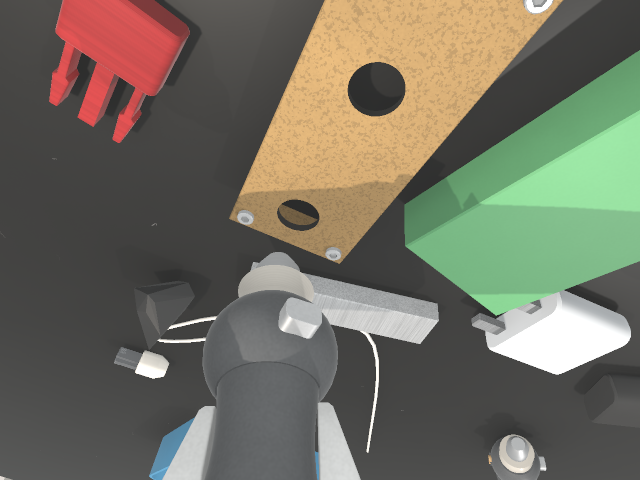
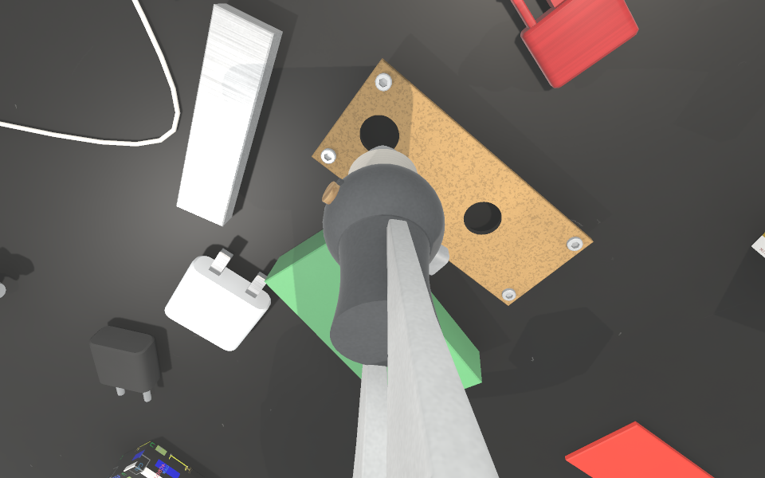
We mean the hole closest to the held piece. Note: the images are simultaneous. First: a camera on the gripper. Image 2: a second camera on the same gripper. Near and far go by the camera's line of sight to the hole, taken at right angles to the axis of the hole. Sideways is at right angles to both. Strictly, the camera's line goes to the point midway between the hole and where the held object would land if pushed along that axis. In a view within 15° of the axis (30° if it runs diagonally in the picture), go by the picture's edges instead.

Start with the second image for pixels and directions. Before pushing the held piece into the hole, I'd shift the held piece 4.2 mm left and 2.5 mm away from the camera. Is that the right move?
No. Swing the held piece's tail end 12 degrees left and 7 degrees toward the camera, pivoting on its leading end. Then make that move, and slide it straight in.
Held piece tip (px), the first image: (278, 262)
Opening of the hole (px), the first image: (298, 215)
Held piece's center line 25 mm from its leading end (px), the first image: (274, 321)
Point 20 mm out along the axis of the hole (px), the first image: (288, 256)
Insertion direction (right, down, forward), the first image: [0.13, -0.73, 0.68]
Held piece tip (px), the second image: (382, 156)
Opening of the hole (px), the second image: (379, 135)
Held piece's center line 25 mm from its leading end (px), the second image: (383, 200)
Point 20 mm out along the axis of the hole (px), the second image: (371, 151)
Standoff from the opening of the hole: 26.8 mm
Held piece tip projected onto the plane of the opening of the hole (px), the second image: (391, 133)
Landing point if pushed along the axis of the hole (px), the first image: (293, 206)

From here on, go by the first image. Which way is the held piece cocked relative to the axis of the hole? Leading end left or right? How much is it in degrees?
7 degrees left

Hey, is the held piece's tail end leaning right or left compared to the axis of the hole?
Right
